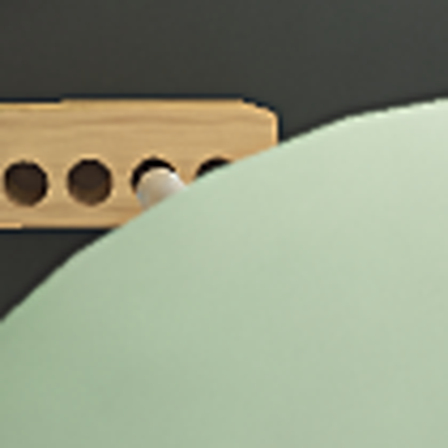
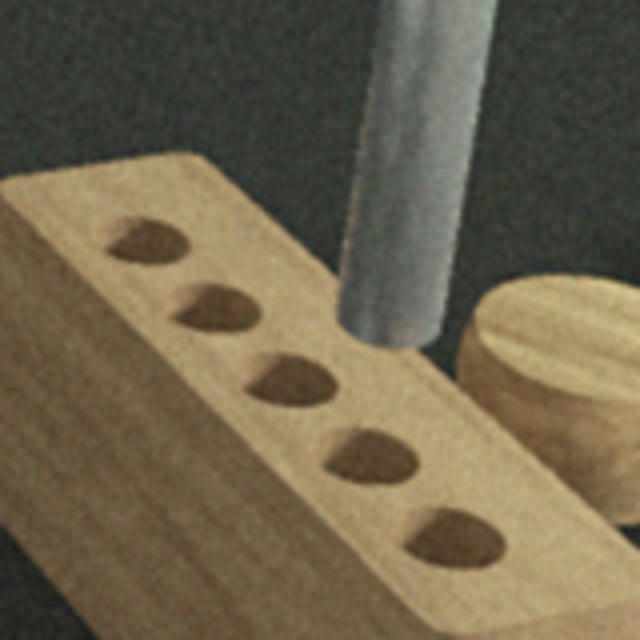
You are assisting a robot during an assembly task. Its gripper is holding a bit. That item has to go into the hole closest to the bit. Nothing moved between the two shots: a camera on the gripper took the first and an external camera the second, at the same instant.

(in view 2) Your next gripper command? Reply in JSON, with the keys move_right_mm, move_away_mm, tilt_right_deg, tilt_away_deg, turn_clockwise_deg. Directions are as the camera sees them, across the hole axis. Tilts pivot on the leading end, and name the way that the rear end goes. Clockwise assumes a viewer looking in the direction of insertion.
{"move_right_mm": 0.0, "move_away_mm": 0.2, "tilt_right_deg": 0, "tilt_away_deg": 0, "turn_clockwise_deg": 0}
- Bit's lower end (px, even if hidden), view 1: [159, 191]
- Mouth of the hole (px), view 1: [154, 181]
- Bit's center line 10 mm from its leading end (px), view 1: [163, 197]
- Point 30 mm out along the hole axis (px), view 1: [163, 197]
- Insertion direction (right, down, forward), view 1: [0.00, -0.27, 0.96]
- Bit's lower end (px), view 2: [384, 329]
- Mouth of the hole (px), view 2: [364, 456]
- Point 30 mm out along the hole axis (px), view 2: [398, 248]
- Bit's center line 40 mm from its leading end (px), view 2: [432, 41]
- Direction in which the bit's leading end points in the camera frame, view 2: [-0.05, 0.91, 0.41]
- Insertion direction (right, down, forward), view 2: [-0.05, 0.91, 0.41]
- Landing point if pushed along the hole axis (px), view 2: [364, 456]
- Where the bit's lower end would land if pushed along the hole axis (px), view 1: [154, 182]
